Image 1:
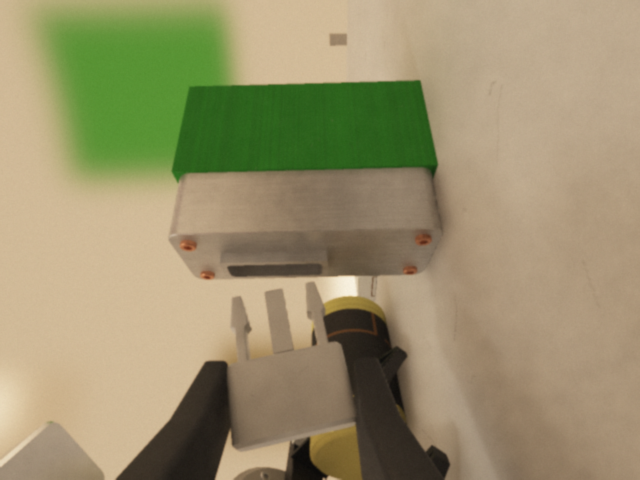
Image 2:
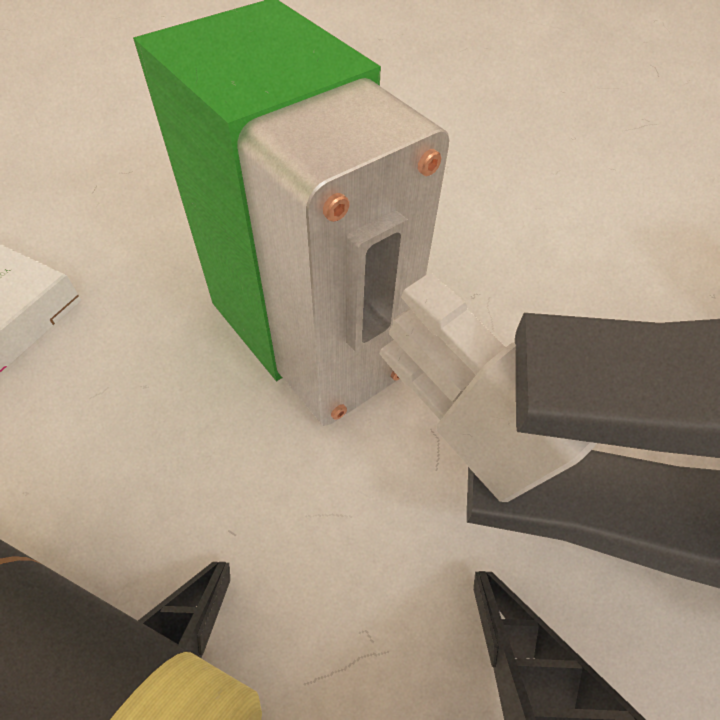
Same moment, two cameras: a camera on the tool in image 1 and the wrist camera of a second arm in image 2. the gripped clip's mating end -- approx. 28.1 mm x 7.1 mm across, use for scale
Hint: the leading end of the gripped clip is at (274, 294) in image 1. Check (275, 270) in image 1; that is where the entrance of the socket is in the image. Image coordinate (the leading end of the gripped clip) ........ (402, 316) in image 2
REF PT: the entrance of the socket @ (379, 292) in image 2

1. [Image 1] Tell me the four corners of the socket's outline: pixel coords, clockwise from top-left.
(225, 265), (322, 263), (322, 274), (231, 277)
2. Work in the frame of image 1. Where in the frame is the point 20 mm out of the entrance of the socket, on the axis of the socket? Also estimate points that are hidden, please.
(273, 332)
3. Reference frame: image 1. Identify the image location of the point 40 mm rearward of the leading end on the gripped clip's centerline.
(297, 435)
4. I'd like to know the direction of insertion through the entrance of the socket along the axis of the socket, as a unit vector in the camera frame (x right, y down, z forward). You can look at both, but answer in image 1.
[-0.02, -0.87, 0.49]
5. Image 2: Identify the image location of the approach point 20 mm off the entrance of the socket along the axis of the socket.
(445, 354)
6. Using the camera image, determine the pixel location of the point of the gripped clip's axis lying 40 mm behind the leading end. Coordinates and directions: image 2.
(548, 469)
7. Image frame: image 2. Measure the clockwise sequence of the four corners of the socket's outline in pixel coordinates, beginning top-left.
(365, 248), (401, 229), (390, 327), (361, 345)
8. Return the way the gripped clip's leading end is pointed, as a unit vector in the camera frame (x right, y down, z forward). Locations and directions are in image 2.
[-0.64, -0.72, 0.26]
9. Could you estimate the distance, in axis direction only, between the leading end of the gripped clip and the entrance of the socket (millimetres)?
8 mm
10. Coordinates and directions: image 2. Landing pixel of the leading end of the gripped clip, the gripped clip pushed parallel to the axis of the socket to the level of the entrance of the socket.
(378, 293)
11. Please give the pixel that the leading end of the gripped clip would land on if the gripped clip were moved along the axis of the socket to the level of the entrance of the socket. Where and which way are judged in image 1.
(275, 270)
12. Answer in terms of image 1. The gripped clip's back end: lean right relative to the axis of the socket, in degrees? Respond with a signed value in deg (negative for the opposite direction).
10.3
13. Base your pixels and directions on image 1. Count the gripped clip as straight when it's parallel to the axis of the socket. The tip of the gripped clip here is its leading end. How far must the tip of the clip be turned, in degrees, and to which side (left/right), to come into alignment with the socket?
10.3 degrees, right
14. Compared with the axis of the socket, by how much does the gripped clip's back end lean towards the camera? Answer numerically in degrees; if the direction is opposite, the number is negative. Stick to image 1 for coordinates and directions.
4.8
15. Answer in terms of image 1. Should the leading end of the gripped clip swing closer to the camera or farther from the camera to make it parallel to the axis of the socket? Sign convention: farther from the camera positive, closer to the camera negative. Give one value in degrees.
-4.8
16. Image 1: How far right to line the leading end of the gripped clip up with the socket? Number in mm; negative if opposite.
0
